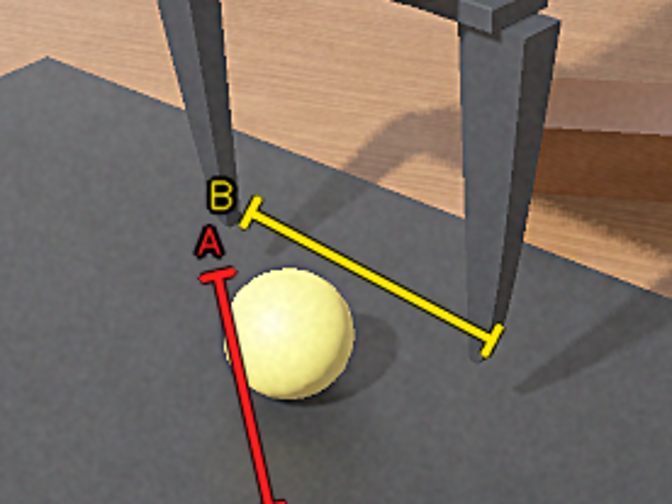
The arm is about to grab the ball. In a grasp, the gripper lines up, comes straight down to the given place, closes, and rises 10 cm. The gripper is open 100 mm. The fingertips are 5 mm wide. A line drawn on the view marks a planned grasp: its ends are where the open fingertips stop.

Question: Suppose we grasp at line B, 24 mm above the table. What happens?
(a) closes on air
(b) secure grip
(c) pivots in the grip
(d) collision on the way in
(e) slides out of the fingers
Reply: a
